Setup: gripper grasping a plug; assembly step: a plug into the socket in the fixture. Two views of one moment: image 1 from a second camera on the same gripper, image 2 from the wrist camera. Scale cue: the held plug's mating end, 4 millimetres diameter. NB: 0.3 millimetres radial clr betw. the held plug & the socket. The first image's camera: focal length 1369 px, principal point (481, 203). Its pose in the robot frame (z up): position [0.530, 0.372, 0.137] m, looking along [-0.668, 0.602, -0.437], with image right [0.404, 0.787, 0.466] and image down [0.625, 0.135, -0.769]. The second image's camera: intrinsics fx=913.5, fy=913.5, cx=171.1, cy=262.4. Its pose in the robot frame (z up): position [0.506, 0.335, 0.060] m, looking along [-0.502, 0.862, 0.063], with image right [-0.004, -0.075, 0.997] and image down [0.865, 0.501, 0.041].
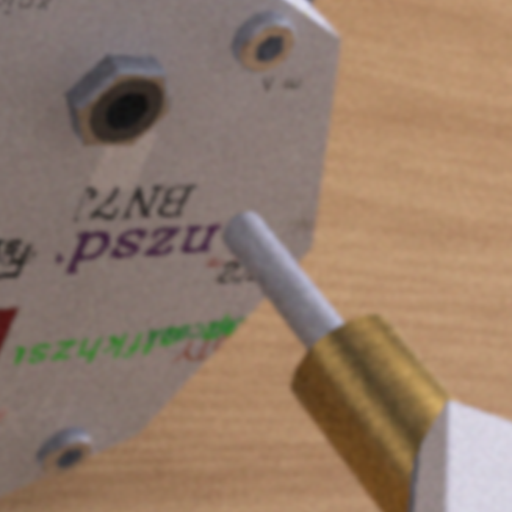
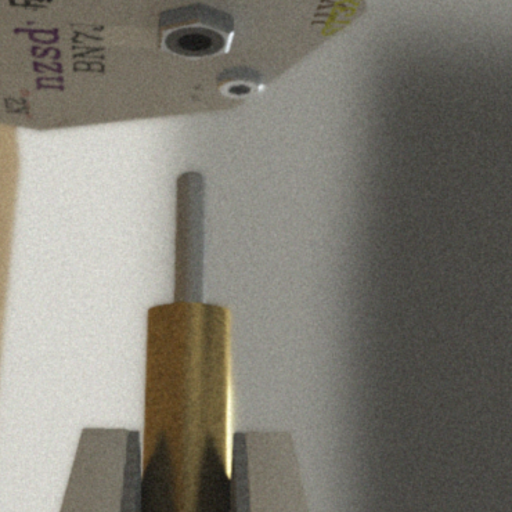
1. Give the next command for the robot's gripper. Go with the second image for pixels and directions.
Move the plug 2.3 mm toward the viewer. Then push it straight in.
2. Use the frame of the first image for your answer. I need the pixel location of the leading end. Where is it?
(237, 224)
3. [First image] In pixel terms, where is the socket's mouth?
(126, 110)
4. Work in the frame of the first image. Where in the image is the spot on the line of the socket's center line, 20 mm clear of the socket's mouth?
(229, 243)
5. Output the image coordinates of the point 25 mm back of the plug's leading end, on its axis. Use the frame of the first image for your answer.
(388, 416)
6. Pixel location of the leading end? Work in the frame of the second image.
(191, 174)
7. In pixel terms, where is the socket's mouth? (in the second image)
(194, 42)
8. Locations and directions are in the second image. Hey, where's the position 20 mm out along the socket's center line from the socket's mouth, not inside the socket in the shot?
(192, 185)
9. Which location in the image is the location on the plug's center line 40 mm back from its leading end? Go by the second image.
(185, 494)
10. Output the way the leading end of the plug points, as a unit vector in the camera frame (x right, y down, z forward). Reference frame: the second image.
[0.02, -0.96, 0.26]
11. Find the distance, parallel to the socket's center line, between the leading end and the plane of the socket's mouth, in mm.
17.7 mm
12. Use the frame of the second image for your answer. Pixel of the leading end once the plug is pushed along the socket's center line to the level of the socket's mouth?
(193, 50)
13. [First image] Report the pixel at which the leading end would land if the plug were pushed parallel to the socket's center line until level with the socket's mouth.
(147, 110)
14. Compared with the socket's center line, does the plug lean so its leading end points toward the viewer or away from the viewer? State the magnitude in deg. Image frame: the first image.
0°
